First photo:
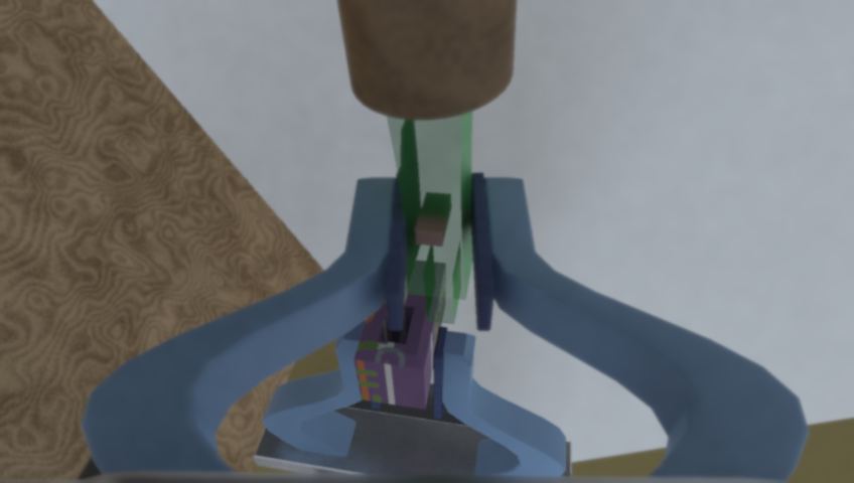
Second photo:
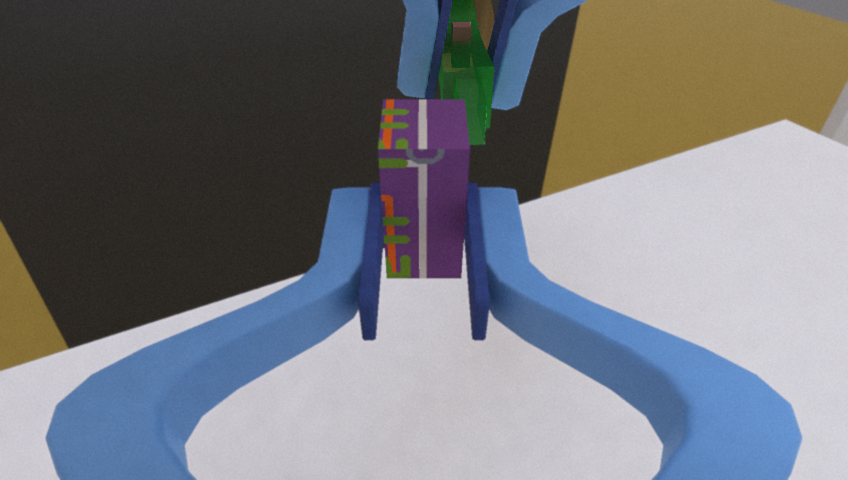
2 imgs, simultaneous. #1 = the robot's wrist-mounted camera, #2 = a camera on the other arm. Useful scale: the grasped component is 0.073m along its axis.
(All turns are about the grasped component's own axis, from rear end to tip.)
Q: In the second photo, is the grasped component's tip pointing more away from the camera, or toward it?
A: Toward
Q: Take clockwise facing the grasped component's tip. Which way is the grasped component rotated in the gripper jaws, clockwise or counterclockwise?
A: Counterclockwise
